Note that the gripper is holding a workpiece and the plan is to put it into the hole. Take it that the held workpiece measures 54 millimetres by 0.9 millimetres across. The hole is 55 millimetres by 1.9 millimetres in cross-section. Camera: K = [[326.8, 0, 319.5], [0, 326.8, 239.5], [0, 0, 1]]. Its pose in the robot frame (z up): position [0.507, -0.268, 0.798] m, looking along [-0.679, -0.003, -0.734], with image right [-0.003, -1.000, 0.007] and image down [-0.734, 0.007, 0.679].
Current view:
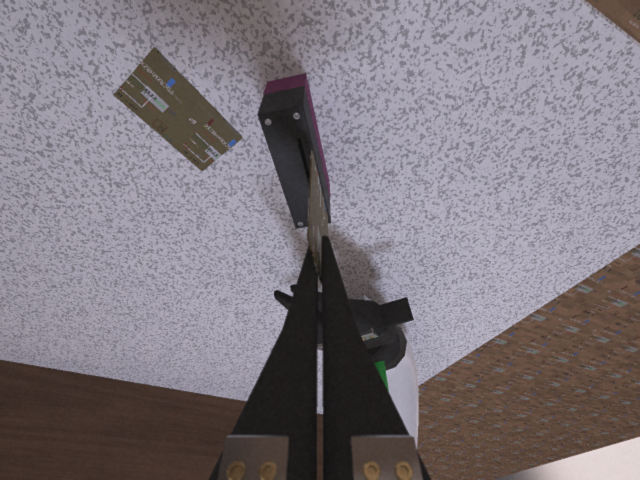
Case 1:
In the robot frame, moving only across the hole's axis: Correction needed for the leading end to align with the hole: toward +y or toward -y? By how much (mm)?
+y, 8.3 mm

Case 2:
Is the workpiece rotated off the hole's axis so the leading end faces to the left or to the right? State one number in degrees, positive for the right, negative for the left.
0

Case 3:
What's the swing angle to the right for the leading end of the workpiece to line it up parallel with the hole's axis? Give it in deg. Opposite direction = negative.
0

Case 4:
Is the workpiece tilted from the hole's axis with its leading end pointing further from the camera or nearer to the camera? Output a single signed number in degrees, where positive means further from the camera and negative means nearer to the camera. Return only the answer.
2

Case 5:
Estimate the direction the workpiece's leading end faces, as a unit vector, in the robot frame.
[-0.04, -0.01, -1.00]

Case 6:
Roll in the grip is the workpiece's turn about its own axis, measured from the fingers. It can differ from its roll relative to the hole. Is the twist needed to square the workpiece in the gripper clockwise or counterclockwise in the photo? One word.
clockwise

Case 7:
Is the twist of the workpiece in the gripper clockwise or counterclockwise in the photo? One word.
counterclockwise

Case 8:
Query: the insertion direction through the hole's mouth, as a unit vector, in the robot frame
[0.00, 0.00, -1.00]
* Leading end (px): (320, 186)
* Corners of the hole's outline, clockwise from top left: (297, 140), (300, 139), (317, 205), (314, 205)
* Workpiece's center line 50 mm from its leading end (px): (320, 232)
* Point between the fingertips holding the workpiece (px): (320, 239)
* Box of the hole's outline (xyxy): [297, 139, 317, 205]
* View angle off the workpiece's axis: 31°
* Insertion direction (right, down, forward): [-0.01, -0.68, 0.73]
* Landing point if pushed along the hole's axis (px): (319, 175)
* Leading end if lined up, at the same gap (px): (307, 185)
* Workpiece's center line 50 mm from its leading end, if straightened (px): (320, 235)
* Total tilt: 2°
